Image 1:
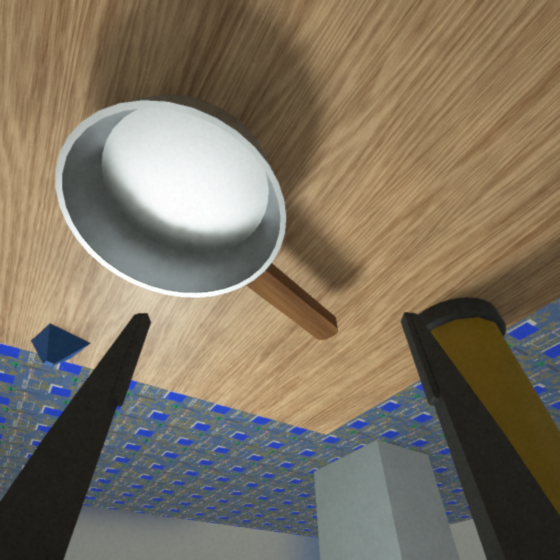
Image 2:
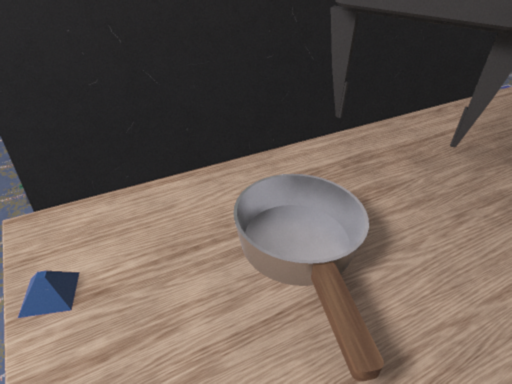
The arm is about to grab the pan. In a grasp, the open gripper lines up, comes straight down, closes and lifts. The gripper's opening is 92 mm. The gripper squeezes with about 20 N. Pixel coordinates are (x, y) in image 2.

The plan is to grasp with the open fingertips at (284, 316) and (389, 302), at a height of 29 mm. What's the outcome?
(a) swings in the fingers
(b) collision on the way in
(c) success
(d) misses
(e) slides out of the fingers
a
